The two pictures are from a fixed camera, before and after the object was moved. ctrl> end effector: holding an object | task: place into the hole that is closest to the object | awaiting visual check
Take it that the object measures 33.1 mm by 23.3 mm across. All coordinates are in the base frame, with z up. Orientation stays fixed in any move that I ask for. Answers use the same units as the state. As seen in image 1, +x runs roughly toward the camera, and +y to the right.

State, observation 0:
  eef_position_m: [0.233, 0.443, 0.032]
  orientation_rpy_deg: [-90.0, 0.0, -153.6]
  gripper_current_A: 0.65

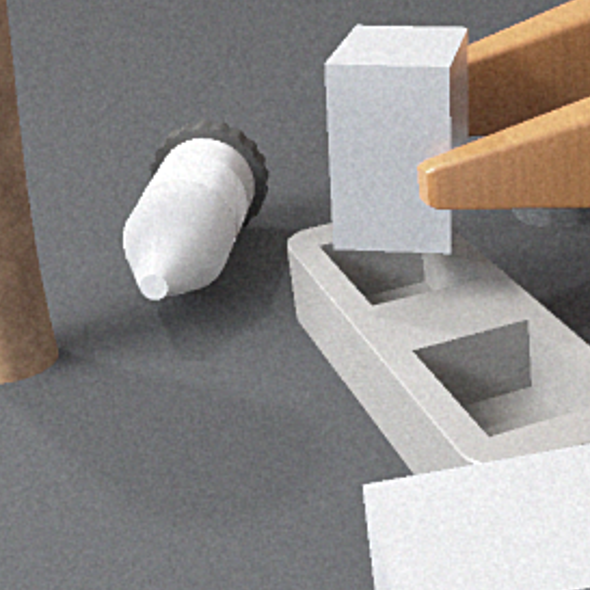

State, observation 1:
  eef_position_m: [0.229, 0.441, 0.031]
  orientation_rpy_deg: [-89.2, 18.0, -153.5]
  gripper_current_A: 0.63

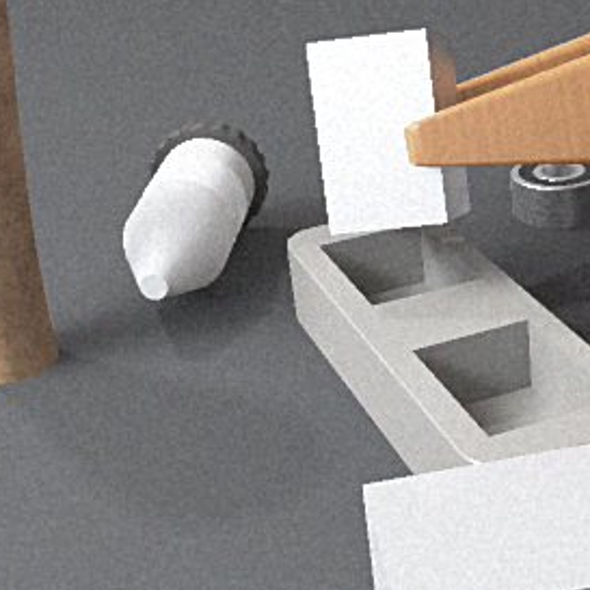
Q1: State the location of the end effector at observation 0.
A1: [0.233, 0.443, 0.032]
